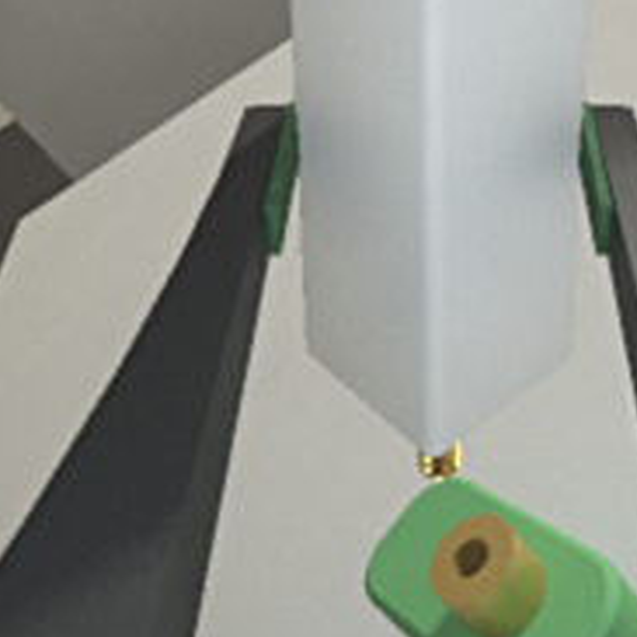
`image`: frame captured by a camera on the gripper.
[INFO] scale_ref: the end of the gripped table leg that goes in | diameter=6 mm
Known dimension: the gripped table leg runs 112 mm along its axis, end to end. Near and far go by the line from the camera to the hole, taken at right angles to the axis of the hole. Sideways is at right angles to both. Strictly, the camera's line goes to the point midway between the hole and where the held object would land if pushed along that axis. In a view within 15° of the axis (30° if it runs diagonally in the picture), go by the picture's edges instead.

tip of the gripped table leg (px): (438, 464)
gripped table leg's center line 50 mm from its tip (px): (438, 169)
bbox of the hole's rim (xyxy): [452, 537, 489, 577]
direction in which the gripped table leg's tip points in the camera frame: [0.00, 0.83, 0.56]
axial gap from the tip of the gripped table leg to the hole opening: 19 mm
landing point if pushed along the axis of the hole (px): (506, 542)
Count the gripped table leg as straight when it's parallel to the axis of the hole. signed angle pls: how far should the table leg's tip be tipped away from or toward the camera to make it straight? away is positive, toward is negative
-20°
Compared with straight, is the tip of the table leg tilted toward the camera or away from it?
The tip is tilted 20° away from the camera.
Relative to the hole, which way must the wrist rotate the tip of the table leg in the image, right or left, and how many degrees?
Right, 25 degrees
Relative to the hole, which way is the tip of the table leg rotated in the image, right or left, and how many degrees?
Left, 25 degrees
